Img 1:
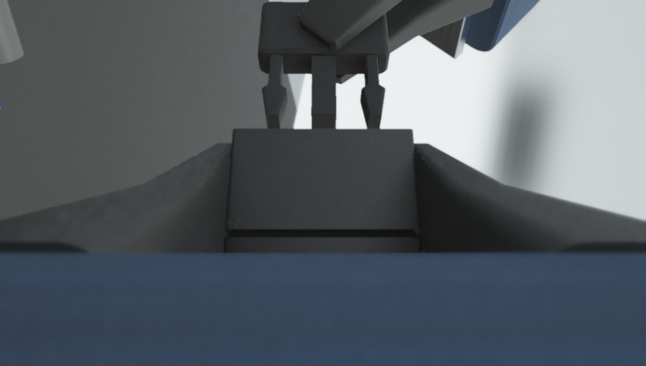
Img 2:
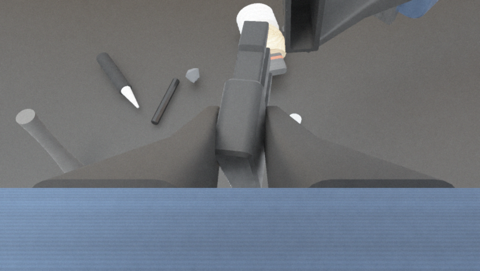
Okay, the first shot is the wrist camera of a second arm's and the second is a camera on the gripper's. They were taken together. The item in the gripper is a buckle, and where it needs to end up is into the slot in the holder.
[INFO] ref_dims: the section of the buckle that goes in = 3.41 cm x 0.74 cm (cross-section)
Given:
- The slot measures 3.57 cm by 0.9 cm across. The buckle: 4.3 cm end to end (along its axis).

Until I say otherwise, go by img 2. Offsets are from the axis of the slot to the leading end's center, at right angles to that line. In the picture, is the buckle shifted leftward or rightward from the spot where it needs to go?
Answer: It's shifted leftward.

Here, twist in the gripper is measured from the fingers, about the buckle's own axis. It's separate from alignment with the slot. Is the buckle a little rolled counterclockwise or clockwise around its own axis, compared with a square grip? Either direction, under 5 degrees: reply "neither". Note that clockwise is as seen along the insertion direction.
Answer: counterclockwise

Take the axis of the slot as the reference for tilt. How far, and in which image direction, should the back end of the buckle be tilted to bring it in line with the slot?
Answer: 9° to the right

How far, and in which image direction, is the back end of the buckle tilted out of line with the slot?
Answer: 9° to the left
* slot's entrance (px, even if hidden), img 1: (323, 141)
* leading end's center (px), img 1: (323, 123)
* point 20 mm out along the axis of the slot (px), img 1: (323, 67)
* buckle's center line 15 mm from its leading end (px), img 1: (323, 80)
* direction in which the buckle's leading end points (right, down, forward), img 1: [0.00, 0.86, -0.50]
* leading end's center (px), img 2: (259, 52)
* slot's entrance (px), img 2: (304, 17)
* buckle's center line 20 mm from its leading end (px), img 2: (250, 105)
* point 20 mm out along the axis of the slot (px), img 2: (308, 67)
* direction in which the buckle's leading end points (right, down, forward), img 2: [0.16, -0.92, 0.36]
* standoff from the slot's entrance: 13.1 mm
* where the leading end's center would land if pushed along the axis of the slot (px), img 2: (258, 20)
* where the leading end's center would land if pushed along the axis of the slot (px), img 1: (323, 168)

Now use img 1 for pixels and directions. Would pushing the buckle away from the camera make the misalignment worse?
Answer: Yes

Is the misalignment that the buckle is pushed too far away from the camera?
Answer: Yes
